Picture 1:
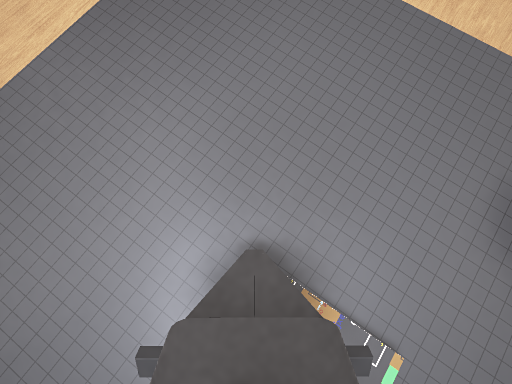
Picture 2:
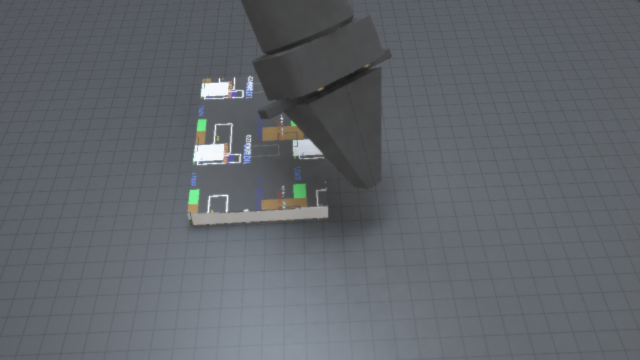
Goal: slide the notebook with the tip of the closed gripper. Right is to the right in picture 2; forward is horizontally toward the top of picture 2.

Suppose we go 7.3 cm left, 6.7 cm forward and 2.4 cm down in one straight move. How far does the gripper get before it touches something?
About 4.2 cm
